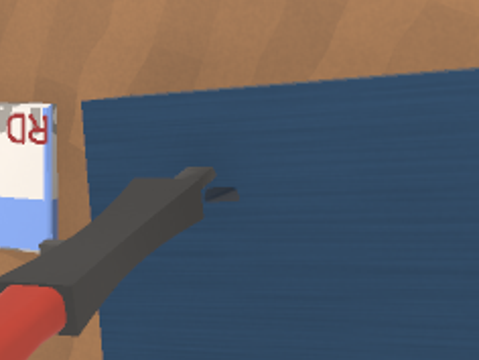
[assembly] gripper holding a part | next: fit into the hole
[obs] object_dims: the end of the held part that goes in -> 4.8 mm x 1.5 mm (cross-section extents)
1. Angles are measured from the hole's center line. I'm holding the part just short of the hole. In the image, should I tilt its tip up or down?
Down
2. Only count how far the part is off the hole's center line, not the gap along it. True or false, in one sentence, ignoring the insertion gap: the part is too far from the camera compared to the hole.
True, it is too far from the camera.
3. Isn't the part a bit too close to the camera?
No
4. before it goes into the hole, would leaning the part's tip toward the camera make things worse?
yes
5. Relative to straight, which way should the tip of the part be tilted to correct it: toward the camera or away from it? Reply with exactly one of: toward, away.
away
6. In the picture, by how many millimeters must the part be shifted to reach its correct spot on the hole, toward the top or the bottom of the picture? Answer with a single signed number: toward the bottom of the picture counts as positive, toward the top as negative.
+4.2 mm
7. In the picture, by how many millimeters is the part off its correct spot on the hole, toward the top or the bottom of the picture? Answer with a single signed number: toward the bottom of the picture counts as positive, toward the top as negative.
-4.2 mm
